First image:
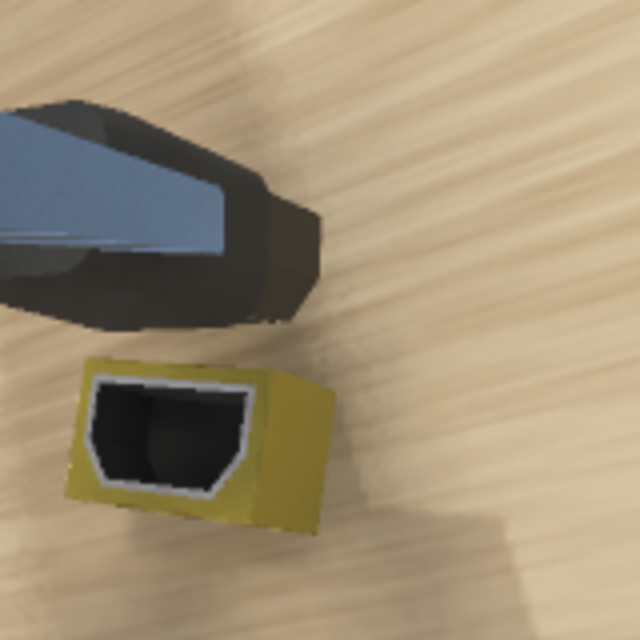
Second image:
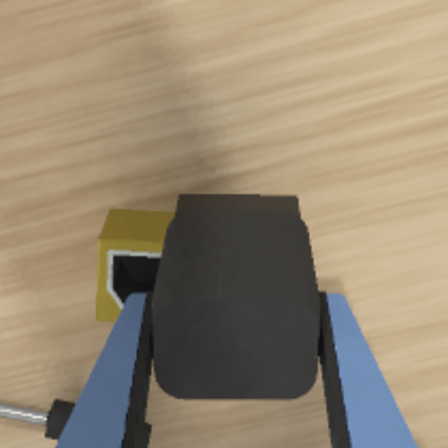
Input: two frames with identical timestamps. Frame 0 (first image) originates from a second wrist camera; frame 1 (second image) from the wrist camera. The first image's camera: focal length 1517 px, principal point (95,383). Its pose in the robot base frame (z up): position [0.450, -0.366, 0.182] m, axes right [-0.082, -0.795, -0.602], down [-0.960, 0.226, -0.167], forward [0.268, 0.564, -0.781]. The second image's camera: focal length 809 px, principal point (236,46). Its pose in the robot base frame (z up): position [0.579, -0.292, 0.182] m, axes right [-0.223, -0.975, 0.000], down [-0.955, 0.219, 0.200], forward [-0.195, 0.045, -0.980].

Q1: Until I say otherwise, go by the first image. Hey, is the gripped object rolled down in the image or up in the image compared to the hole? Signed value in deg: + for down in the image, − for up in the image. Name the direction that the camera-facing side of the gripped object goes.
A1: -4

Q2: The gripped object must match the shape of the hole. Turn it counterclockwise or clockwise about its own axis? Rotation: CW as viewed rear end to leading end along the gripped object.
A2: Clockwise
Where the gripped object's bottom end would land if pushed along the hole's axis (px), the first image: (276,291)
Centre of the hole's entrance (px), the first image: (163,435)
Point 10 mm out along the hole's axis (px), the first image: (119,425)
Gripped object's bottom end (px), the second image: (238,223)

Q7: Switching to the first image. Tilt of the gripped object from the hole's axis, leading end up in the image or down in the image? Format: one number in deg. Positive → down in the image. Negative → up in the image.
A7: -2
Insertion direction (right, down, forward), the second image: [0.00, -0.20, 0.98]
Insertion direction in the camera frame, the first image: [0.60, 0.17, 0.78]
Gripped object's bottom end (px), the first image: (235,274)
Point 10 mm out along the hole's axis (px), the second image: (163,308)

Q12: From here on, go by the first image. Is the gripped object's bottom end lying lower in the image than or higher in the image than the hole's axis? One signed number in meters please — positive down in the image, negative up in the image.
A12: -0.0226

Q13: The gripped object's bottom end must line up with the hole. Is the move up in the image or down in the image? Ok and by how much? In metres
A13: 0.0226 m down
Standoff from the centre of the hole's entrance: 0.0099 m
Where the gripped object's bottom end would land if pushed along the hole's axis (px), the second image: (238,204)
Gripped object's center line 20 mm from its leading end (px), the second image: (237,272)
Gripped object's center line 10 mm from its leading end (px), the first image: (190,258)
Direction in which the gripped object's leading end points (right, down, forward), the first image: [0.61, 0.13, 0.78]

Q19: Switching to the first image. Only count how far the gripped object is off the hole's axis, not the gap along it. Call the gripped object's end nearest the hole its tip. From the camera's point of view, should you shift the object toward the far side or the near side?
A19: The far side

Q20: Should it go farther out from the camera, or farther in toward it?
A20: Farther out from the camera, 9.8 mm.
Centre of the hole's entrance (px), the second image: (167,285)
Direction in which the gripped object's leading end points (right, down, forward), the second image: [0.01, -0.23, 0.97]

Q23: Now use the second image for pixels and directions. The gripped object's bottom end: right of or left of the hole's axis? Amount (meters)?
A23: 0.0137 m right

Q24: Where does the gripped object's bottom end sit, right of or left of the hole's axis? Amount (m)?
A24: 0.0137 m right
